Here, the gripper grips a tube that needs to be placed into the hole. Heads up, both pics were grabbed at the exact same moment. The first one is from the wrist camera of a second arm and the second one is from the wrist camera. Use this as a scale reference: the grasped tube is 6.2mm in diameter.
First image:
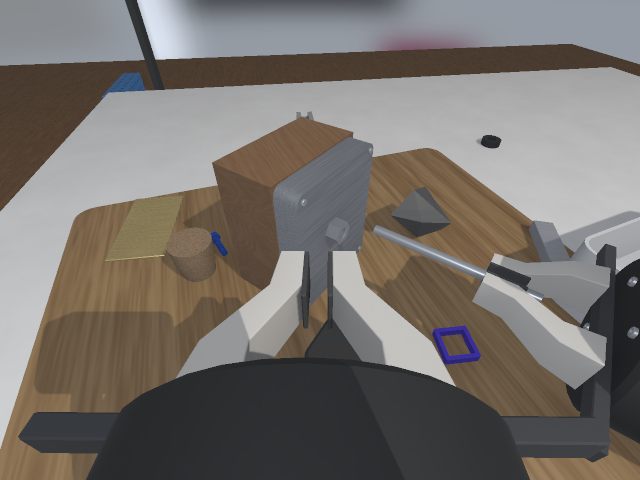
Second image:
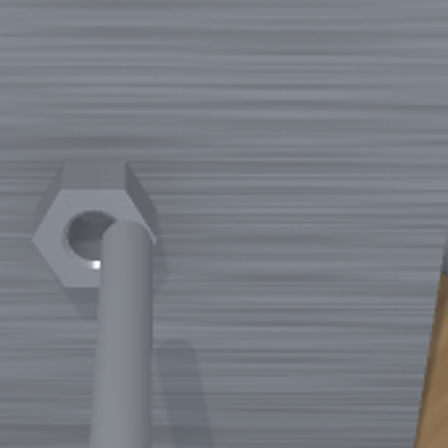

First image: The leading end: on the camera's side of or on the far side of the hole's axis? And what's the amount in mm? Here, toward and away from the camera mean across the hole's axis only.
camera's side, 3.8 mm
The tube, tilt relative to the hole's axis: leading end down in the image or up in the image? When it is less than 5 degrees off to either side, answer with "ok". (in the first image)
ok
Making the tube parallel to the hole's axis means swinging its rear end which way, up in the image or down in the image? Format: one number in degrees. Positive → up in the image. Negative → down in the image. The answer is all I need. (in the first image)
0
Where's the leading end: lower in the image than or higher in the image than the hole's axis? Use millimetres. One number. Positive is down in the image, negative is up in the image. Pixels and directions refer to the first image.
-11.3
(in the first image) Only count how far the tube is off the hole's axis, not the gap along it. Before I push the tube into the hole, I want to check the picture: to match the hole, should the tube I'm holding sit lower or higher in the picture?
lower
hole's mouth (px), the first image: (343, 233)
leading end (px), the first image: (375, 229)
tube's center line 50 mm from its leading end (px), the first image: (450, 261)
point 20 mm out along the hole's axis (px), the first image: (368, 244)
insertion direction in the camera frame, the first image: [-0.82, -0.39, 0.42]
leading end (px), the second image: (127, 243)
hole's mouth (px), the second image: (94, 239)
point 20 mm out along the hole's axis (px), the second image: (88, 314)
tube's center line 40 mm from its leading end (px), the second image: (121, 433)
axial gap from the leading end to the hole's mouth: 21.2 mm
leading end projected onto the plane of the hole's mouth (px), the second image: (129, 167)
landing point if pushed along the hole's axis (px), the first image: (347, 217)
